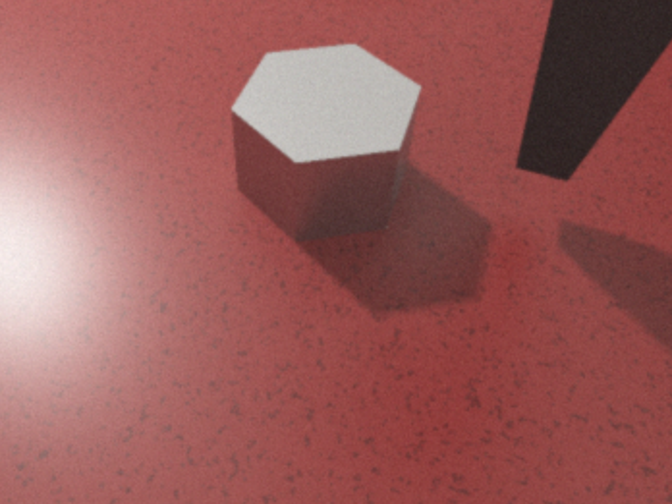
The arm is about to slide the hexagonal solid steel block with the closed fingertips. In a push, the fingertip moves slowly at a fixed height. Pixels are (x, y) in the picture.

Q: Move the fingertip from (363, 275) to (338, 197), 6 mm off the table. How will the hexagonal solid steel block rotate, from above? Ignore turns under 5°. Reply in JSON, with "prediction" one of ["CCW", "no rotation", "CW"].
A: {"prediction": "no rotation"}
